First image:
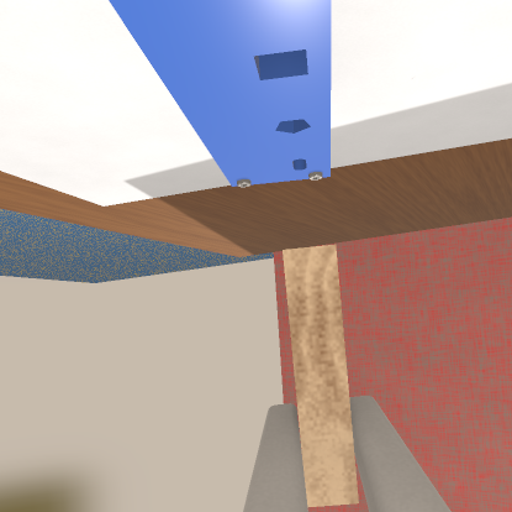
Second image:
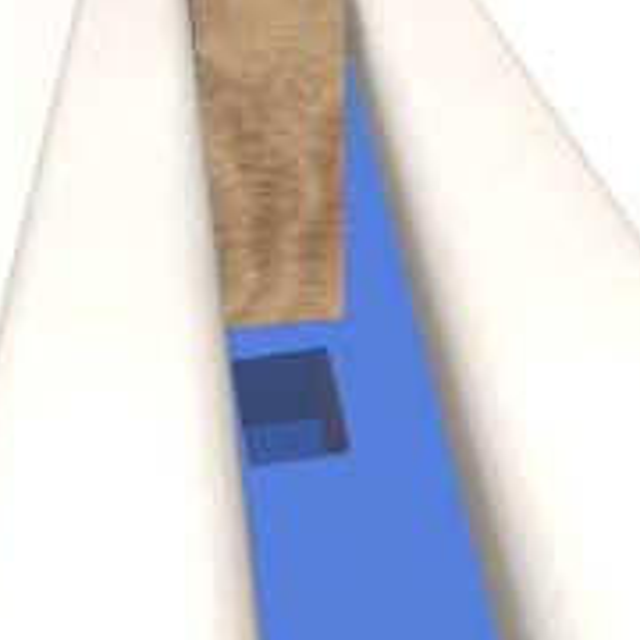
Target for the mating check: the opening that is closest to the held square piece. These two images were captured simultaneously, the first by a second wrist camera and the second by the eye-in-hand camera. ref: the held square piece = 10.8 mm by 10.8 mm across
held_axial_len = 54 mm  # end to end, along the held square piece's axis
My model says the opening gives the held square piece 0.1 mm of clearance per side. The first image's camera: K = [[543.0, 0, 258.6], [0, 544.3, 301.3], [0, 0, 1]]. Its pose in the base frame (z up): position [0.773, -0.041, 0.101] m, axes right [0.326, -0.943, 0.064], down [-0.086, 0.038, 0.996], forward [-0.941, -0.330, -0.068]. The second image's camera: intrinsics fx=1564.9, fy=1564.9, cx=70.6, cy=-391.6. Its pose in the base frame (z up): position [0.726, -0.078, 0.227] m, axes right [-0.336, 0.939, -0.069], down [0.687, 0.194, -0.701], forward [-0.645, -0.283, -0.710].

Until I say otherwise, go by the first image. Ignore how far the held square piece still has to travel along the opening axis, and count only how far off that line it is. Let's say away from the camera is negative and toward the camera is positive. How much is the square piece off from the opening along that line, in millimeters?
+0.6 mm

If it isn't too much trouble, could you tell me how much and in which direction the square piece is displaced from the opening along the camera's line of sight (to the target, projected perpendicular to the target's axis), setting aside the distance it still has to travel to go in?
0.6 mm toward the camera

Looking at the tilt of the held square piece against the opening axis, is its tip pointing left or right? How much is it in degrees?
1° left

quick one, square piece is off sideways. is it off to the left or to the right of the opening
to the right

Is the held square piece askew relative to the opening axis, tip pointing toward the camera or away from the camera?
Toward

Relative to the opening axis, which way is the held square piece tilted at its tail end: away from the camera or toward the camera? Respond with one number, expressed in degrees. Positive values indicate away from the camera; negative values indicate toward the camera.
8
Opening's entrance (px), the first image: [282, 65]
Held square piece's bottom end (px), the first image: [307, 247]
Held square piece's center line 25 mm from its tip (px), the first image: [318, 364]
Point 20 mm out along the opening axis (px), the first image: [288, 155]
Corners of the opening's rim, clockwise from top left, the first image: [253, 56], [306, 49], [308, 74], [260, 80]
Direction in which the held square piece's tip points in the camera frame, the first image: [-0.10, -0.99, -0.07]
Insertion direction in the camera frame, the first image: [-0.06, -1.00, 0.07]
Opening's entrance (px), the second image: [289, 405]
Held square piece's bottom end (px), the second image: [273, 265]
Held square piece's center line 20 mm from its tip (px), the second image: [267, 135]
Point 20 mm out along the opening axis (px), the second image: [295, 337]
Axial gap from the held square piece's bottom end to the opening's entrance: 0.0405 m
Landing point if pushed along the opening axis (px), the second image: [264, 414]
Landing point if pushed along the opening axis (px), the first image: [294, 62]
